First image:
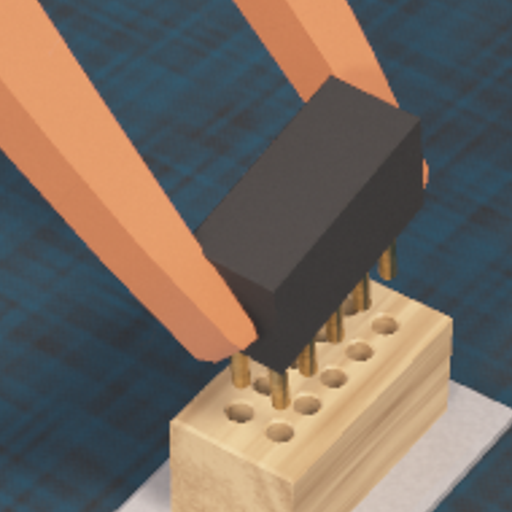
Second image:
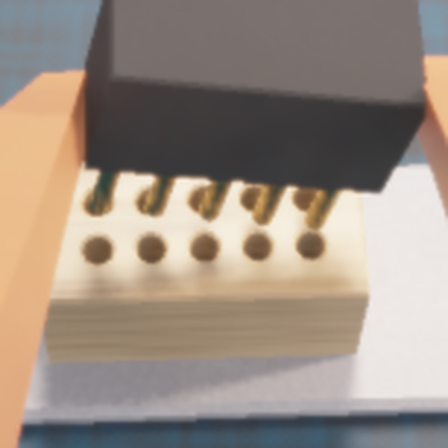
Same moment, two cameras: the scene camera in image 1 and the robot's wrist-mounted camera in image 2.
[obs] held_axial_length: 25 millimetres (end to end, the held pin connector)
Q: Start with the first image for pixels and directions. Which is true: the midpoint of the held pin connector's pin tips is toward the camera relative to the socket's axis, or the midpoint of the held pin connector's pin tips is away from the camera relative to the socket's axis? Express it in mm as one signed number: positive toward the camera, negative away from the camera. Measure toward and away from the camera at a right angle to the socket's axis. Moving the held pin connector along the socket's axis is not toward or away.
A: 0.5
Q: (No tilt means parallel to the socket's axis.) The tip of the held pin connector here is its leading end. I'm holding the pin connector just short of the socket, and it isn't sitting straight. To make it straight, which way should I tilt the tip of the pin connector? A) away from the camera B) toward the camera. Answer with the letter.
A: B
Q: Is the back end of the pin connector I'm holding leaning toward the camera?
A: Yes.
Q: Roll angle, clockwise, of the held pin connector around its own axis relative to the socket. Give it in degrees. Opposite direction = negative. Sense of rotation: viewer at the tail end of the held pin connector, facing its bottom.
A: 1
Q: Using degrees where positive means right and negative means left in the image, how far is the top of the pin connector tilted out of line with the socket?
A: -4°
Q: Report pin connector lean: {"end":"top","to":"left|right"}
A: {"end":"top","to":"left"}
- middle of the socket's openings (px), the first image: [313, 366]
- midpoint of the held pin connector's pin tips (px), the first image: [315, 326]
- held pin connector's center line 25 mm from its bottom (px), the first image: [302, 180]
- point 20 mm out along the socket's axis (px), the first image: [317, 229]
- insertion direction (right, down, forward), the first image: [0.02, 0.76, 0.65]
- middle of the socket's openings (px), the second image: [203, 223]
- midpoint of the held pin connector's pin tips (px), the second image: [207, 188]
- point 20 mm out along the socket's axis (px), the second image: [206, 118]
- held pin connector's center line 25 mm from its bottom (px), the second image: [270, 36]
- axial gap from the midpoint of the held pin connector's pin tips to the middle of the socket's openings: 6.4 mm
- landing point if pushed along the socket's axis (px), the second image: [206, 220]
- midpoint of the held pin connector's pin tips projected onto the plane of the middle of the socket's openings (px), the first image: [314, 369]
